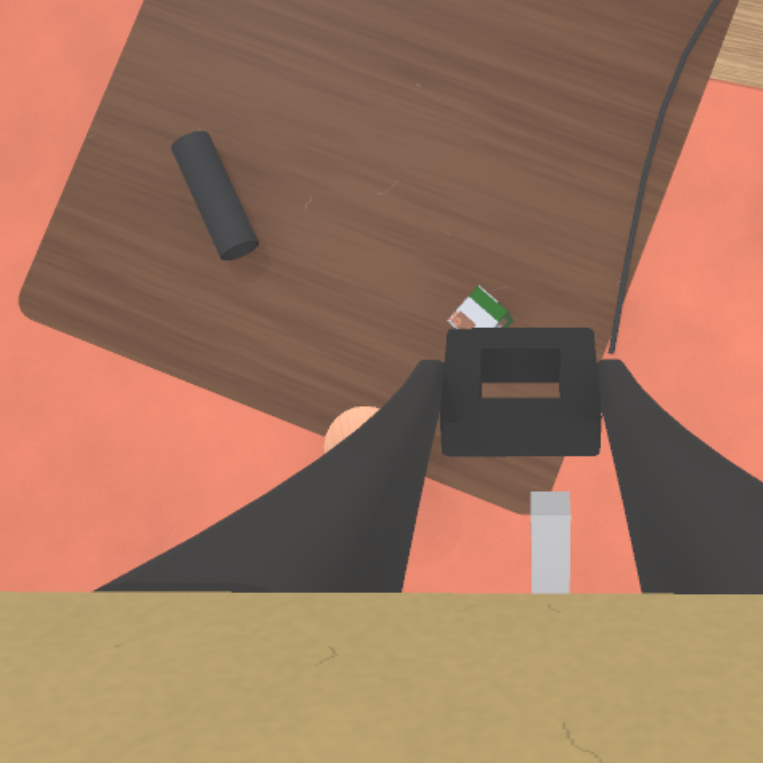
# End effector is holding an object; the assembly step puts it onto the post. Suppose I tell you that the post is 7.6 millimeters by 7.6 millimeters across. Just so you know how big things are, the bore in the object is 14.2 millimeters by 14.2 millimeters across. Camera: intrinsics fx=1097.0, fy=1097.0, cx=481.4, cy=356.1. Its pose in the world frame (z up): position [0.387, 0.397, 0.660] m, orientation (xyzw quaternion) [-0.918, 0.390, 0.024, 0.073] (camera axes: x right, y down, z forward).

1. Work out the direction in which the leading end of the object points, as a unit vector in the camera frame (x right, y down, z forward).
[0.02, 0.80, 0.60]
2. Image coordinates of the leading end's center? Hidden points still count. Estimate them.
[520, 407]
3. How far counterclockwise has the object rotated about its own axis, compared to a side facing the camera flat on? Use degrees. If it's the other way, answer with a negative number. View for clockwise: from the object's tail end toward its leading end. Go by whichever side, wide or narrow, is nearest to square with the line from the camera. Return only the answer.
0
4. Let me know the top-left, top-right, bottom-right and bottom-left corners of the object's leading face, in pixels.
[449, 362], [591, 361], [600, 457], [441, 457]
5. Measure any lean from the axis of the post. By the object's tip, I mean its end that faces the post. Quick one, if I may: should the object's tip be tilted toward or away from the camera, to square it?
Toward
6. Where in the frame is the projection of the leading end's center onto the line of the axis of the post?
[550, 390]
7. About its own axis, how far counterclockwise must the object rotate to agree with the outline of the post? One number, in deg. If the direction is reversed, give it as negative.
0
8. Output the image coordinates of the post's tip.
[550, 503]
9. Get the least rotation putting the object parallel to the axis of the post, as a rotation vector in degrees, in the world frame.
[-4, 4, 1]
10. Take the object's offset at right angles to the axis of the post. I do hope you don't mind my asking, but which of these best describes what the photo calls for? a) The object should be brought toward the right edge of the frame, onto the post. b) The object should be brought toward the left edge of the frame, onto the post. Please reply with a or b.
a
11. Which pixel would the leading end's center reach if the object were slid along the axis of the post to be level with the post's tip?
[522, 521]
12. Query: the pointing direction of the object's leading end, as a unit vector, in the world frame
[-0.55, -0.48, -0.68]
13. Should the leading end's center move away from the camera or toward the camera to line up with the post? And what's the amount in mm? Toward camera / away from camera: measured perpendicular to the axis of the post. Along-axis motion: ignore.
6 mm away
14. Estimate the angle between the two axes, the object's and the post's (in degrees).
6
